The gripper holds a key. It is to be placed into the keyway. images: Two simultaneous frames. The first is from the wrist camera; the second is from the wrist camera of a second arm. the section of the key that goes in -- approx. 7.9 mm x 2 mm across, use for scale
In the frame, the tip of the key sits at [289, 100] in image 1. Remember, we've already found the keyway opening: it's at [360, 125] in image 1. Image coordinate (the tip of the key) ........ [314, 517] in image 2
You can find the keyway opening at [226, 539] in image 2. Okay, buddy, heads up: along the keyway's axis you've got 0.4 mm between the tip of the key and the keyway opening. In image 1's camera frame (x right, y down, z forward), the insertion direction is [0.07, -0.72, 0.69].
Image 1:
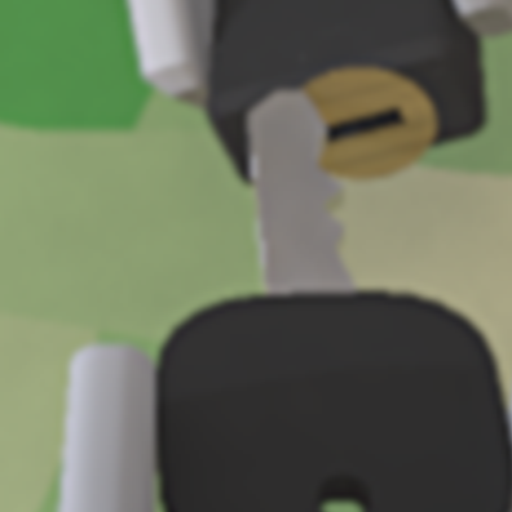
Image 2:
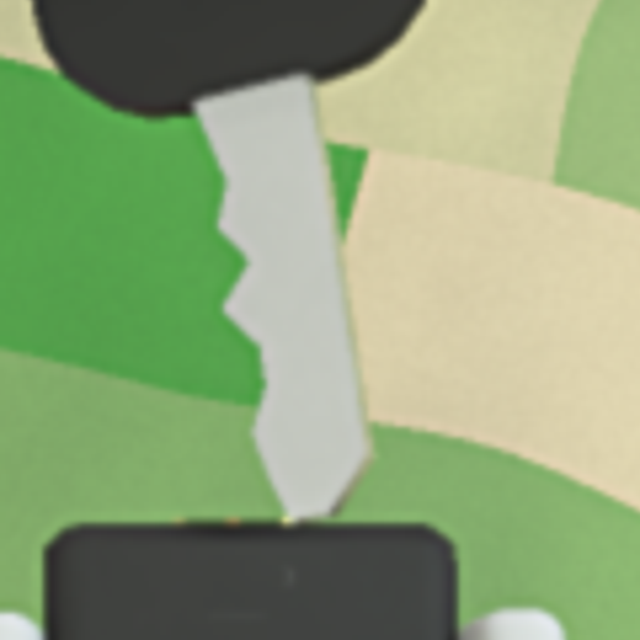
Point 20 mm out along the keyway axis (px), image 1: [361, 288]
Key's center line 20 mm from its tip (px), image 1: [309, 248]
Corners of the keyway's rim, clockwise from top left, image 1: [314, 127], [398, 105], [406, 123], [323, 144]
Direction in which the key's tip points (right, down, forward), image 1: [-0.04, -0.66, 0.75]
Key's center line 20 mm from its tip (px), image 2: [266, 196]
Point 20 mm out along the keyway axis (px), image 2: [222, 229]
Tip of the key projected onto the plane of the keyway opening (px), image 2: [314, 523]
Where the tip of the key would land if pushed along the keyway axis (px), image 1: [289, 97]
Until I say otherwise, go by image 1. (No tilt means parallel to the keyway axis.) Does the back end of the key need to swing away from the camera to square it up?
Yes
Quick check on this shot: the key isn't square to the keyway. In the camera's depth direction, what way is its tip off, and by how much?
Away from the camera, 5°
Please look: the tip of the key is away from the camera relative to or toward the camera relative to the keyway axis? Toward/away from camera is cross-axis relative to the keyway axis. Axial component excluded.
Toward
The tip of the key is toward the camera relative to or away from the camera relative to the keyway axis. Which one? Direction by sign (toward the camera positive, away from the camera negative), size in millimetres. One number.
3.3
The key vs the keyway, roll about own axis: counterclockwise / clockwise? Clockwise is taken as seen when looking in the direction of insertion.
Clockwise
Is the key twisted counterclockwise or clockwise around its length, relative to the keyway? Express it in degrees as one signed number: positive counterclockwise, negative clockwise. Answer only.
-23
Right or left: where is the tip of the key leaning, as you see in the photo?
left
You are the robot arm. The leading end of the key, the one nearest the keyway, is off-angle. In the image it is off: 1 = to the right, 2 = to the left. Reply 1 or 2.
2
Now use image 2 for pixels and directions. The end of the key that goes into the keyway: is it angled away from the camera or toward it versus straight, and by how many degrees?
Away from the camera, 3°
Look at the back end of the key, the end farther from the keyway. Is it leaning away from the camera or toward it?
Toward it
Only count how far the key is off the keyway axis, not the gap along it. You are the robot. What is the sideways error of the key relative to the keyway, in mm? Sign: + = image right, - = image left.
+5.3 mm
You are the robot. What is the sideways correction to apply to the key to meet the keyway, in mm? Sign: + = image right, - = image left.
-5.3 mm
